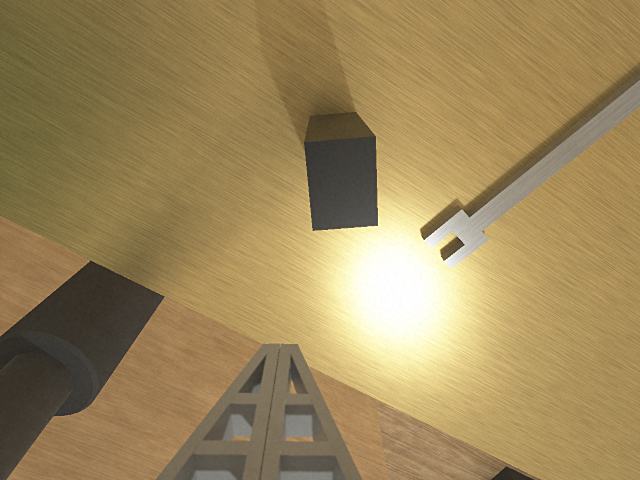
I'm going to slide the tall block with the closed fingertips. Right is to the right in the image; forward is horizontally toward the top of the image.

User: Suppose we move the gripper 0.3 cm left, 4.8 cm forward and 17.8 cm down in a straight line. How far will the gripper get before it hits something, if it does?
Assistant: About 9.1 cm
